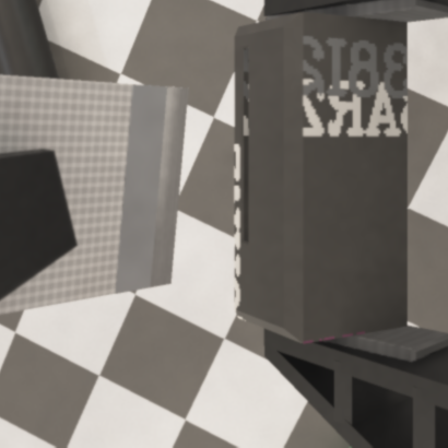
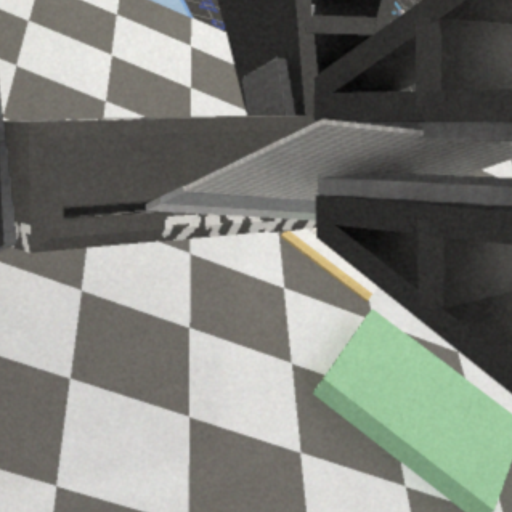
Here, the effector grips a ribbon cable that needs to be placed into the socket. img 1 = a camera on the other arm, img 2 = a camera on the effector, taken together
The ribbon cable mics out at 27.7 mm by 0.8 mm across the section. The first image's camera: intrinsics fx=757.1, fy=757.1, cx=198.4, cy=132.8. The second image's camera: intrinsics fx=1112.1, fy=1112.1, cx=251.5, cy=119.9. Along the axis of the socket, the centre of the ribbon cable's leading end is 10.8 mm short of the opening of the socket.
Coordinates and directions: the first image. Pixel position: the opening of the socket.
(244, 144)
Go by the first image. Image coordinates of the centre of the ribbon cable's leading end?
(178, 186)
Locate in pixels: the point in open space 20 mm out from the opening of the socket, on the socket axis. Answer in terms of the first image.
(118, 145)
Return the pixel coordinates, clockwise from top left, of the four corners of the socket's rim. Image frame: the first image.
(242, 48), (247, 47), (247, 242), (242, 241)
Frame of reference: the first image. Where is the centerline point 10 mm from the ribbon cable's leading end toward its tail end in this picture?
(122, 189)
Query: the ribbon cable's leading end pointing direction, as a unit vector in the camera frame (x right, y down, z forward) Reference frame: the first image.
[0.71, 0.01, 0.71]
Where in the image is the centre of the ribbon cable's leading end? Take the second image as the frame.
(245, 213)
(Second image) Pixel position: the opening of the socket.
(165, 206)
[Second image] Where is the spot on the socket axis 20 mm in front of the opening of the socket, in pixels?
(244, 219)
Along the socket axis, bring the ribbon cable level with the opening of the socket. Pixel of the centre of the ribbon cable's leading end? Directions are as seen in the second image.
(203, 207)
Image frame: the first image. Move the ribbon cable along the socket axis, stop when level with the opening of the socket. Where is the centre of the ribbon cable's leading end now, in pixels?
(243, 184)
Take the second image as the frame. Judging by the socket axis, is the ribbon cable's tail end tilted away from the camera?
no
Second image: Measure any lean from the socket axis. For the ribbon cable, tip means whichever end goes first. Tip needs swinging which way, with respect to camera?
Toward the camera.
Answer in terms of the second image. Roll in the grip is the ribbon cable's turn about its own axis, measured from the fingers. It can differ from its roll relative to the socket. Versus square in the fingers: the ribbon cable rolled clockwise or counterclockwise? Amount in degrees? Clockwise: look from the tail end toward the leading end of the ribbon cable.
7° clockwise
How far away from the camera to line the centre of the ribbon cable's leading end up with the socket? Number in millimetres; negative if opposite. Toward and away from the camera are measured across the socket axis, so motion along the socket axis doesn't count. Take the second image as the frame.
-5.8
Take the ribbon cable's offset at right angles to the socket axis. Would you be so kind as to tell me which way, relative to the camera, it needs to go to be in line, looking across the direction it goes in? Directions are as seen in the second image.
Toward the camera
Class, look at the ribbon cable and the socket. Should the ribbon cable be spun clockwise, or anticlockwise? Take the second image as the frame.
anticlockwise
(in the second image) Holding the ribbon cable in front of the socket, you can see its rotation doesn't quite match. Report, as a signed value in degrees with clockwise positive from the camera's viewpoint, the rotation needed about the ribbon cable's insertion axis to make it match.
-7 degrees
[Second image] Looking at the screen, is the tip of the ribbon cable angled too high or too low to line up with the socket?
Too low
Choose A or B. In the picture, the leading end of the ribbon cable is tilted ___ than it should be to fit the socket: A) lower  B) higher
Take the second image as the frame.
A
